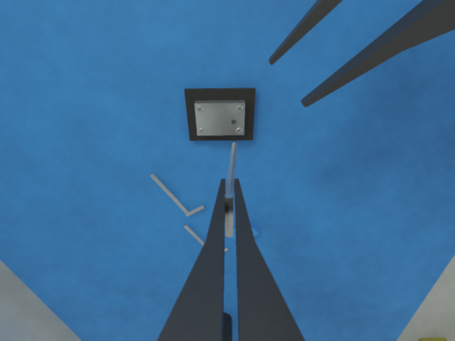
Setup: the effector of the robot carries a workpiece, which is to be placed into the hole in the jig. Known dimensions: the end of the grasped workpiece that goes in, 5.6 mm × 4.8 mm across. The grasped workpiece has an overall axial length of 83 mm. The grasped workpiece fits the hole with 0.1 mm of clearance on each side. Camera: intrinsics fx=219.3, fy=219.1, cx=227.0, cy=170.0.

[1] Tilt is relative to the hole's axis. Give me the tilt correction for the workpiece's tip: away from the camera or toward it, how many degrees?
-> Toward the camera, 1.9°
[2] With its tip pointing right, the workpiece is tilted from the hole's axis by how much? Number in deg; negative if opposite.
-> +3.6
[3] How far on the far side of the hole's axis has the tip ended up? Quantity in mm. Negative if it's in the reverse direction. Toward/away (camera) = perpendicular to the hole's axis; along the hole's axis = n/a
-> +5.7
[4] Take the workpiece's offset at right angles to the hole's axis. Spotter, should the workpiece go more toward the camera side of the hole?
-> Yes
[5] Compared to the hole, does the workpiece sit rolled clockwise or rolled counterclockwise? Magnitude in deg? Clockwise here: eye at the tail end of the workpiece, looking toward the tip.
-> Hard to tell from this view: somewhere between 41.0 deg clockwise and 6.0 deg counterclockwise. I'd look again from closer, or from another side.
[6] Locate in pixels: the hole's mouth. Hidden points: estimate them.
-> [233, 121]
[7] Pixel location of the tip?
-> [234, 144]
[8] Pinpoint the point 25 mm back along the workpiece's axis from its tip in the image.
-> [233, 156]
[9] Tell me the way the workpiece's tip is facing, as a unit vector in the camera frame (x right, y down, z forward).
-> [0.07, -0.50, 0.86]
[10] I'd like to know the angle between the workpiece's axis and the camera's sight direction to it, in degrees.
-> 23.3 deg
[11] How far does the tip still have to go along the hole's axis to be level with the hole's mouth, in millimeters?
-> Can't tell exactly at this size: about 35 to 60 mm. A closer look would settle it.
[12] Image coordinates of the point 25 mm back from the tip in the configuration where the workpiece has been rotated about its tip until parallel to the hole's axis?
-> [235, 157]
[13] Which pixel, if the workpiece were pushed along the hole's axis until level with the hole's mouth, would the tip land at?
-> [233, 127]
